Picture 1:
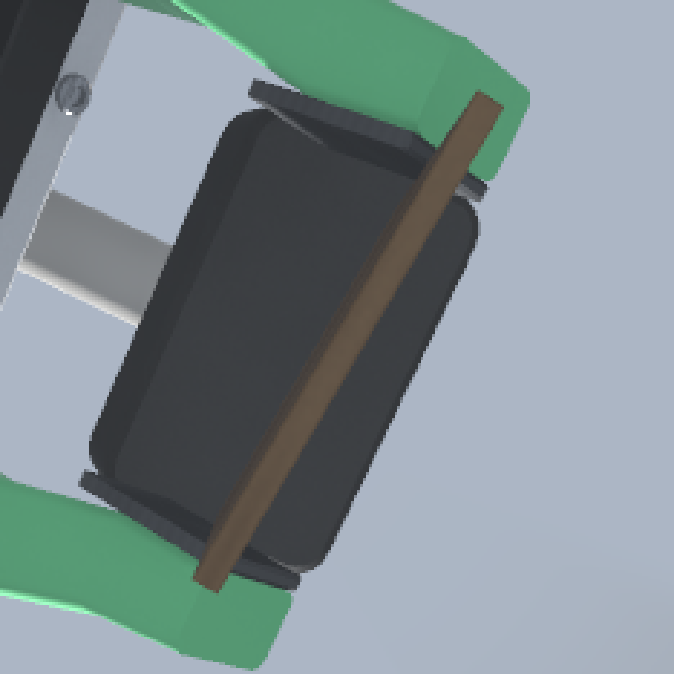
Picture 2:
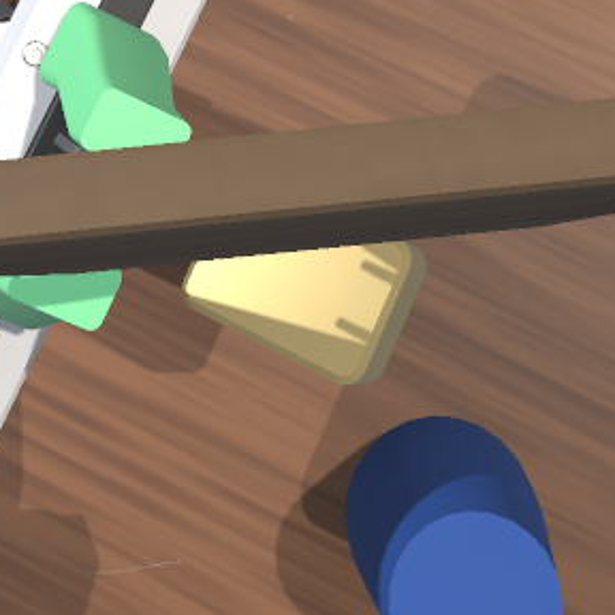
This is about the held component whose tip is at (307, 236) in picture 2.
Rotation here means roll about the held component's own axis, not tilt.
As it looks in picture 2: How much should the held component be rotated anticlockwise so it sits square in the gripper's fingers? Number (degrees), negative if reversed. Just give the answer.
-6
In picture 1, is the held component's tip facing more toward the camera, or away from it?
toward
